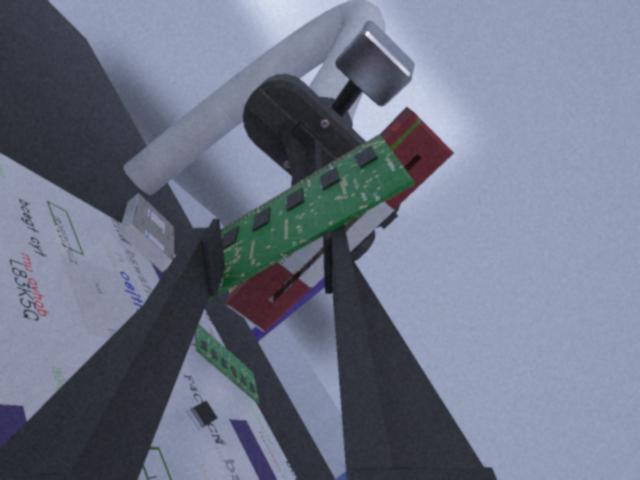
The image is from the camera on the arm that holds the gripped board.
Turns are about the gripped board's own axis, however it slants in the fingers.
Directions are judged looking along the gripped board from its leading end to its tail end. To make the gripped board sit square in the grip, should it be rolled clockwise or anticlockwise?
Anticlockwise
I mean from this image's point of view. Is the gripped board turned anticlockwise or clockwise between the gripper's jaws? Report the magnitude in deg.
Anticlockwise, 30°
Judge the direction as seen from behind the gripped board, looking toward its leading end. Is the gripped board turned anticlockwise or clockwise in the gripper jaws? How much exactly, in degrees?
Anticlockwise, 30°
